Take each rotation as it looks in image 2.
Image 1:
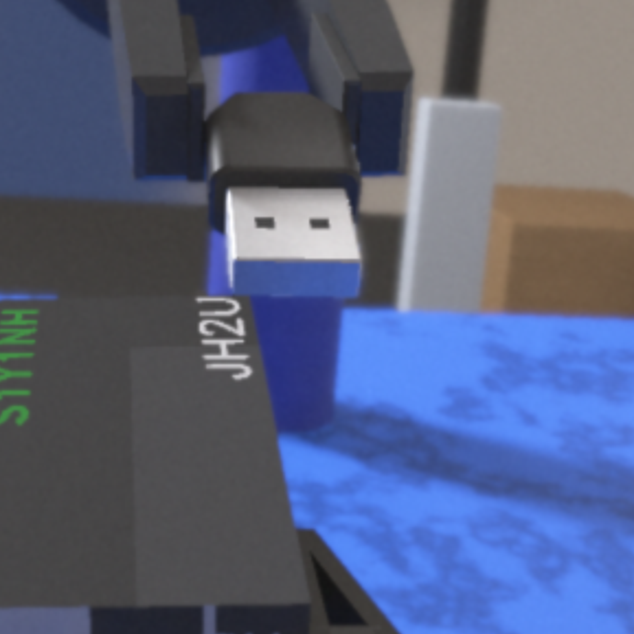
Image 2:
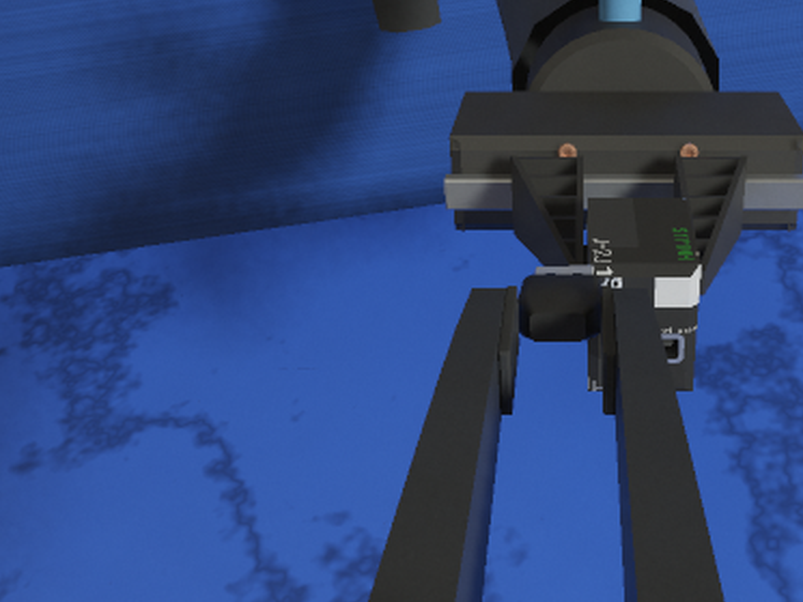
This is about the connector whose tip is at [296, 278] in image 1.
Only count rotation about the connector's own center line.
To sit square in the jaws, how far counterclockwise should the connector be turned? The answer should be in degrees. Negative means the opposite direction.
-1
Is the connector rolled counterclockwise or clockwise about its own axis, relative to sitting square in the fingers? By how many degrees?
Counterclockwise, 1°
